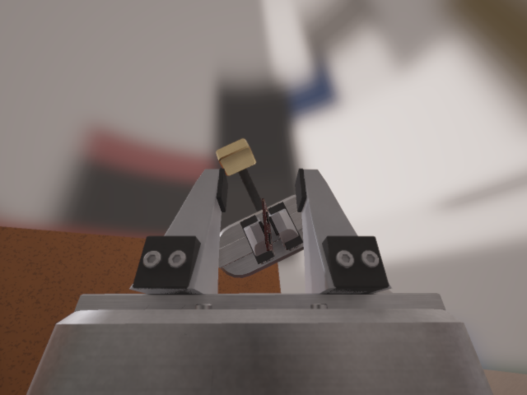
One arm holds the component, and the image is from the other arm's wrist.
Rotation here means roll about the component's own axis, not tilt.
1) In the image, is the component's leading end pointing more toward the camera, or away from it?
Toward
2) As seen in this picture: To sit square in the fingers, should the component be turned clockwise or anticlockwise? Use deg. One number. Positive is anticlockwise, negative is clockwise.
19
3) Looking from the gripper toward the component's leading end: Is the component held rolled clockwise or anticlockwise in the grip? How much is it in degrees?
Anticlockwise, 19 degrees
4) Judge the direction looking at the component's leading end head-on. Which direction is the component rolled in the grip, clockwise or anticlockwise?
Clockwise
